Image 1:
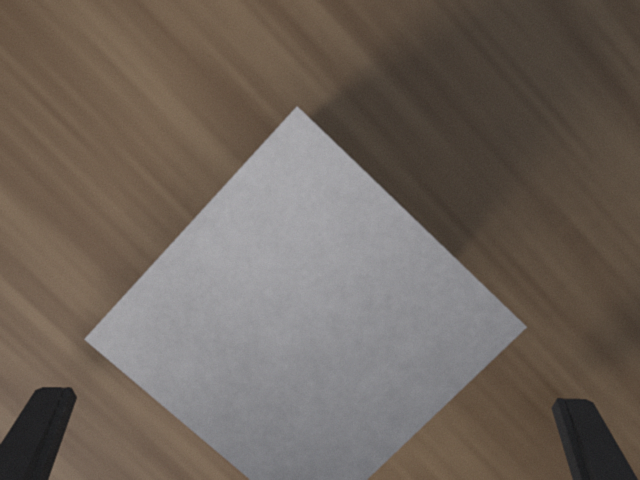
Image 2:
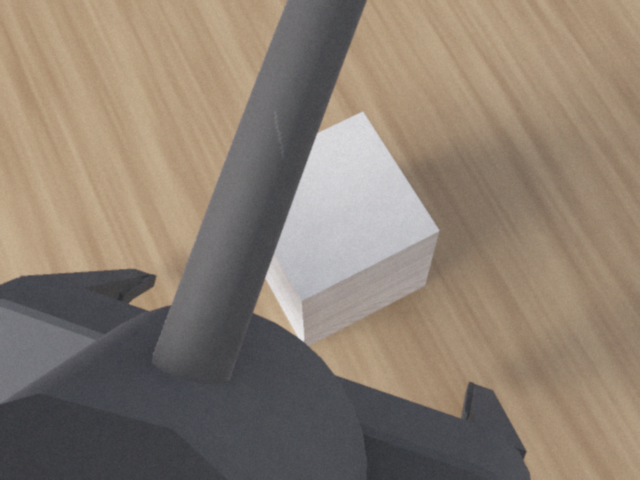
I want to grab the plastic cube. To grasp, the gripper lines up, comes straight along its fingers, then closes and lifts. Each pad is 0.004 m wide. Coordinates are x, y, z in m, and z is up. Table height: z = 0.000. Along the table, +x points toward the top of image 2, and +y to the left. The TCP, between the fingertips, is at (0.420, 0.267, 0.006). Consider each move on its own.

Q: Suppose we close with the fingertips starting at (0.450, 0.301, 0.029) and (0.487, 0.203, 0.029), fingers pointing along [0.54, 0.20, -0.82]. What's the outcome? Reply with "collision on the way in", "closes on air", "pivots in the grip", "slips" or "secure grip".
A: secure grip

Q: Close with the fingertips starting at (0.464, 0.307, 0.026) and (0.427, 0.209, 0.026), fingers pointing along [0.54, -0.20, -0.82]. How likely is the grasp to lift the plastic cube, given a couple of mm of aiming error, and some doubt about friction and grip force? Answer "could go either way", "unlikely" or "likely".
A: likely
